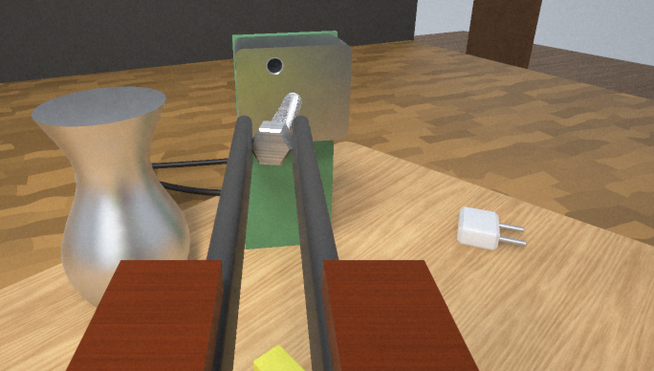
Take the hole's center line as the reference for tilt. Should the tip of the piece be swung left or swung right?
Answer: It should be swung left.
